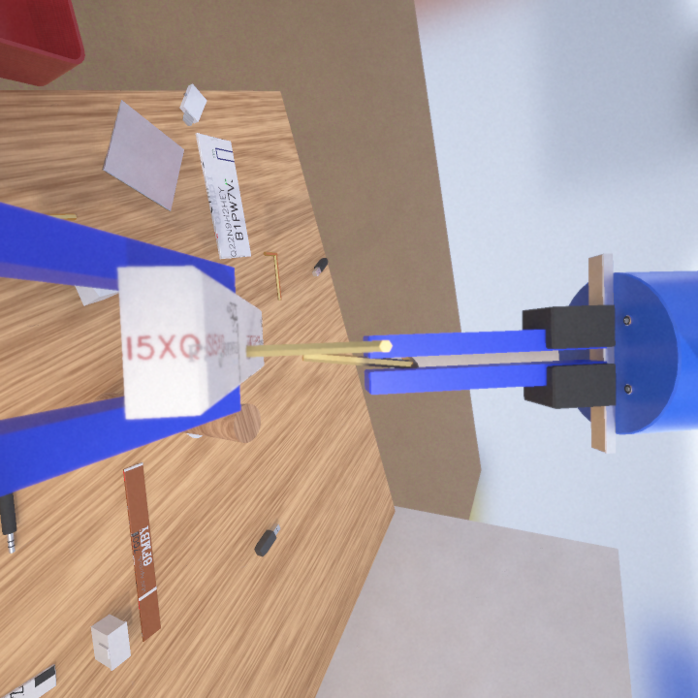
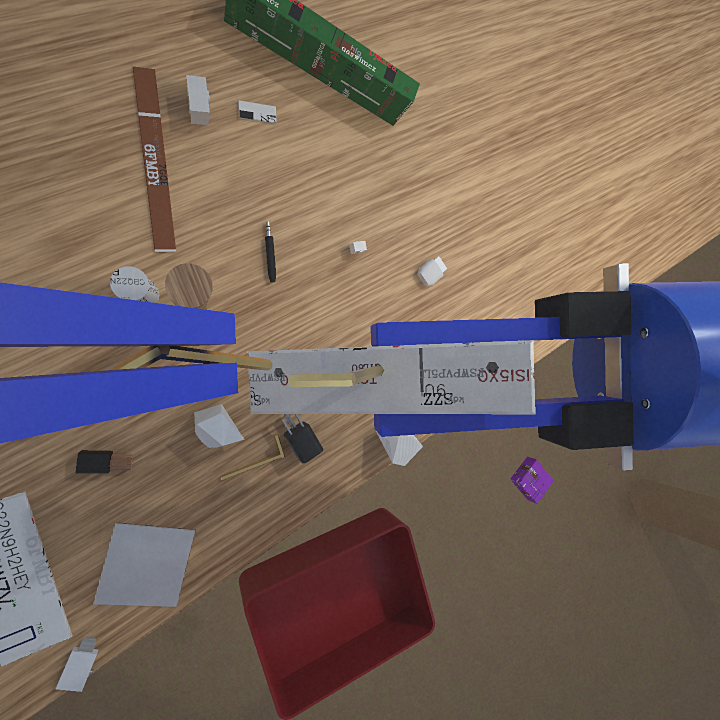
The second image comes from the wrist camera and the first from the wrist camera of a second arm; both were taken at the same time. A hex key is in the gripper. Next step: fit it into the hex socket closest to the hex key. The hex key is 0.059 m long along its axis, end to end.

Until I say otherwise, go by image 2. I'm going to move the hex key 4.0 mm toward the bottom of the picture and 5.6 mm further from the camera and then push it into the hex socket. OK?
Not yet. Tilt the hex key's rear end 8 deg toward the bottom of the picture and 8 deg nearer to the camera, pivoting on its tip. Turn it 21 deg clockwise, as seen from its rear end. Then make that move, and push it straight in.
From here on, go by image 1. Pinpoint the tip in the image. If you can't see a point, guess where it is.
(302, 356)
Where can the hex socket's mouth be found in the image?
(260, 348)
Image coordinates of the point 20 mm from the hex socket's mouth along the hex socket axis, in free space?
(301, 346)
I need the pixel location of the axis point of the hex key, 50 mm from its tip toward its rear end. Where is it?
(400, 363)
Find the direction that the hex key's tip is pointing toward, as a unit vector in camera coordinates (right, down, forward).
[-0.96, -0.08, -0.26]
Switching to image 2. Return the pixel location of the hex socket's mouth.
(278, 372)
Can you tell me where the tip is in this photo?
(268, 365)
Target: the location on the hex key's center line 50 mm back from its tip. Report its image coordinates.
(176, 353)
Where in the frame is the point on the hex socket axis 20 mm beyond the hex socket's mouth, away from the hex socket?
(258, 375)
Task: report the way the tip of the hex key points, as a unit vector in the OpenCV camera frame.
[0.39, 0.09, 0.92]
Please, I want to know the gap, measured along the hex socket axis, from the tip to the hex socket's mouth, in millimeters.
20.2 mm
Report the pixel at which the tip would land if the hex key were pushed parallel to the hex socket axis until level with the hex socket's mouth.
(288, 363)
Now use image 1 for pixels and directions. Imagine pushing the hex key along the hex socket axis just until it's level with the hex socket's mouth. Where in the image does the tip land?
(259, 357)
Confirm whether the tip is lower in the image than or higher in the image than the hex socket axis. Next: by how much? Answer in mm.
Lower, 4.7 mm
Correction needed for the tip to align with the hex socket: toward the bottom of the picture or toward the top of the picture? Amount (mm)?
Up, 4.7 mm
